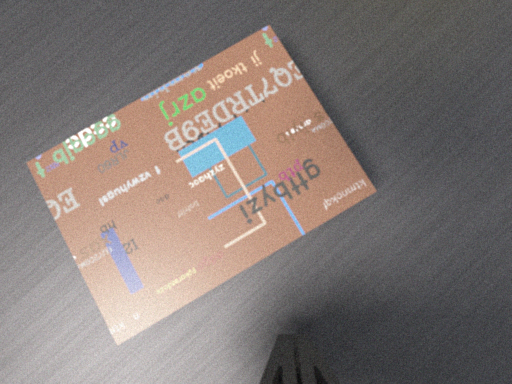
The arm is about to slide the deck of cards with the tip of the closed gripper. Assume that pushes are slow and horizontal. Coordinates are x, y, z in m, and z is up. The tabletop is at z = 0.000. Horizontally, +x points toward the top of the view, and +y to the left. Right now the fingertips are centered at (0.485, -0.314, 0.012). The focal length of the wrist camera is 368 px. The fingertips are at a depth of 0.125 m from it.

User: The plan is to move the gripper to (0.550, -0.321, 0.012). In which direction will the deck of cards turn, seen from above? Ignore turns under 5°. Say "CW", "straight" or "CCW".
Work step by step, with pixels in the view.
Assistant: The push goes from (293, 345) to (312, 159).
In the view, it goes mostly up.
The center of mass is at (202, 181).
The push's line passes right of the center of mass.
Pushing up, right of the center of mass, turns it counterclockwise.
Answer: CCW

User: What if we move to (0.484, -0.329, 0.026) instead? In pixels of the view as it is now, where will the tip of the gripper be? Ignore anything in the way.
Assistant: (346, 362)

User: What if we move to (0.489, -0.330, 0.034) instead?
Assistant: (356, 352)
